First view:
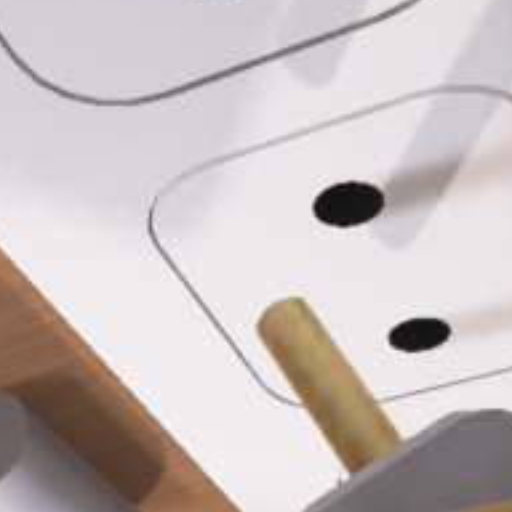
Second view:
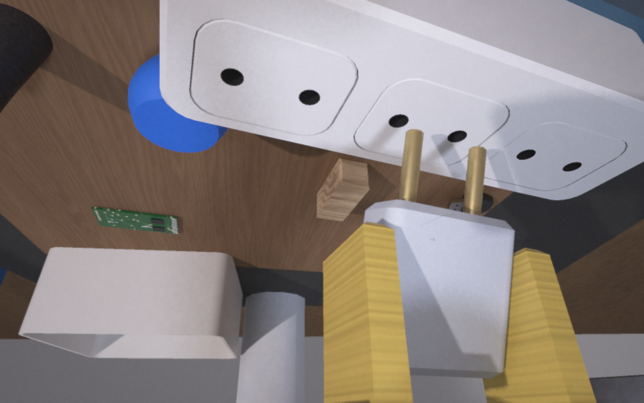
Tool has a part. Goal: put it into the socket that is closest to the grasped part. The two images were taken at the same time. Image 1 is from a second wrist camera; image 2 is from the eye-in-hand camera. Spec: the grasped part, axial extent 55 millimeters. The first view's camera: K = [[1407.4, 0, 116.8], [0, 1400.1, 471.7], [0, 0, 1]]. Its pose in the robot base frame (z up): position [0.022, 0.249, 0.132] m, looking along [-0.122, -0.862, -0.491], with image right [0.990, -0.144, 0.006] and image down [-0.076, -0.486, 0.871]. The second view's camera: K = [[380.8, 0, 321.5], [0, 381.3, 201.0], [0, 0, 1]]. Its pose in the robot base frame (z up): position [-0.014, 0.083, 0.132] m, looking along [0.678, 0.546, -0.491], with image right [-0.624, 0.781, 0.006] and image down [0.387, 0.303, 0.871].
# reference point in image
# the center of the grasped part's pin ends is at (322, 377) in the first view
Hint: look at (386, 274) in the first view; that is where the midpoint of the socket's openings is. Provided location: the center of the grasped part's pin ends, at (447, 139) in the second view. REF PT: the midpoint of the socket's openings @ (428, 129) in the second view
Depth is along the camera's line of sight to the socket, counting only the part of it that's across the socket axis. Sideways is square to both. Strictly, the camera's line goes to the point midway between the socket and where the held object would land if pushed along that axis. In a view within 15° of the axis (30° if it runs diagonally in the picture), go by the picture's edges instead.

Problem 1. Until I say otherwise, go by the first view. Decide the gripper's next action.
Swing the part's tail end 23.0 deg left and 5.7 deg to the far side, pivoting on its tip. Shift the part 5.8 mm right and 1.4 mm to the near side. Then slide it straight in.
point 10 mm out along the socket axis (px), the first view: (399, 378)
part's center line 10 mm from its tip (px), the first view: (383, 467)
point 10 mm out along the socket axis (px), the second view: (434, 158)
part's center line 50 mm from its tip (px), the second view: (425, 343)
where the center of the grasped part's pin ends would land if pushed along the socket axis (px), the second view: (442, 115)
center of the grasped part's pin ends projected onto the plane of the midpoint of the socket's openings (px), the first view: (314, 293)
